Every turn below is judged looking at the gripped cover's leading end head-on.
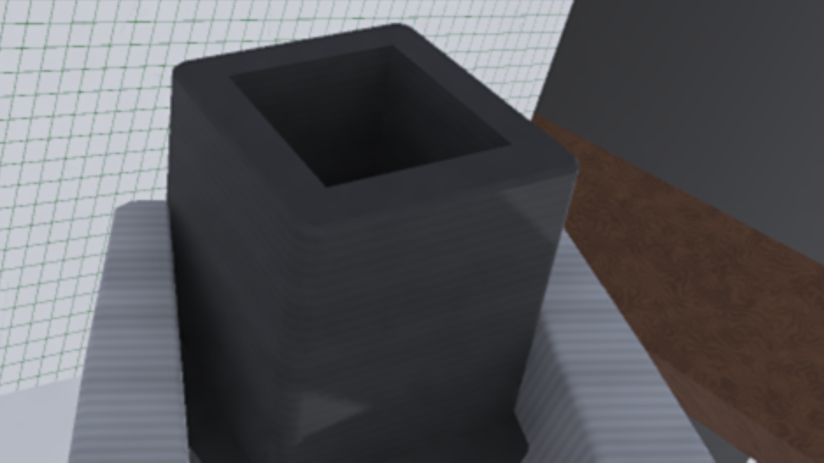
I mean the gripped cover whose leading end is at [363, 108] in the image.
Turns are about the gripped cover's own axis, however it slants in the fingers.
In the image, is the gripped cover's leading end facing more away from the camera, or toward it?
Toward
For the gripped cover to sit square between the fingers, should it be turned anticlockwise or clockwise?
Clockwise
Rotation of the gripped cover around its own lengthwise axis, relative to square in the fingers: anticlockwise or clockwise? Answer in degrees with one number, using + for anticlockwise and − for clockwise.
19
